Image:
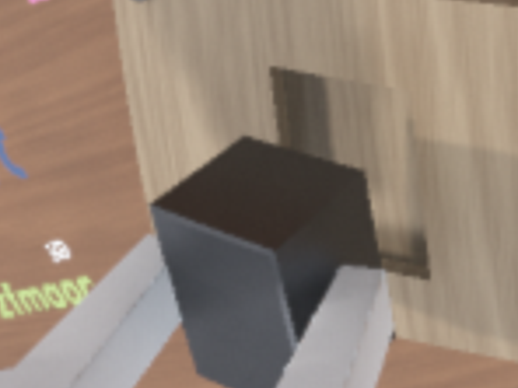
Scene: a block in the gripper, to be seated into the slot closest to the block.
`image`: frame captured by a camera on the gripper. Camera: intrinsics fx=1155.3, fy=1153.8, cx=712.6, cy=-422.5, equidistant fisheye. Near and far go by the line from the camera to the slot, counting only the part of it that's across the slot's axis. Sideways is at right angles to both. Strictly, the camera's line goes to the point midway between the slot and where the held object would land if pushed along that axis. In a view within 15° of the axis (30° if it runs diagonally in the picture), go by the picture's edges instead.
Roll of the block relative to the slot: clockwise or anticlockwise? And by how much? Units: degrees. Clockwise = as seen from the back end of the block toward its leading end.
0.0 deg
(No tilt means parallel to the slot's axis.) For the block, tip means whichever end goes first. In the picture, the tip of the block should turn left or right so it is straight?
left
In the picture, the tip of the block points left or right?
right
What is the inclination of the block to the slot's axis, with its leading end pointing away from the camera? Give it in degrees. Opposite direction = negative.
-7.2
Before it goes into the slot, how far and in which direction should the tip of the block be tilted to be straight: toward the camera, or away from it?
7.2° away from the camera
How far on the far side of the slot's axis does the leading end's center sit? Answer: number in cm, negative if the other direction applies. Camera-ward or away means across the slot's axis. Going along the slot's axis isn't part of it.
0.33
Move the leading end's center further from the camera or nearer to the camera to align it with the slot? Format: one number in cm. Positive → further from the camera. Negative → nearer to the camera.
-0.33
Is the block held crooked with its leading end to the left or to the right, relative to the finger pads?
Right
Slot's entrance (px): (349, 176)
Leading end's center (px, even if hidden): (321, 238)
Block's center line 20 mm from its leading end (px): (231, 320)
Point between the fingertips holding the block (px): (266, 284)
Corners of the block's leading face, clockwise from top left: (249, 137), (364, 170), (393, 332), (284, 295)
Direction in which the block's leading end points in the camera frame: [0.29, -0.07, 0.96]
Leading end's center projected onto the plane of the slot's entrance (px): (353, 204)
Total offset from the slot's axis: 0.45 cm
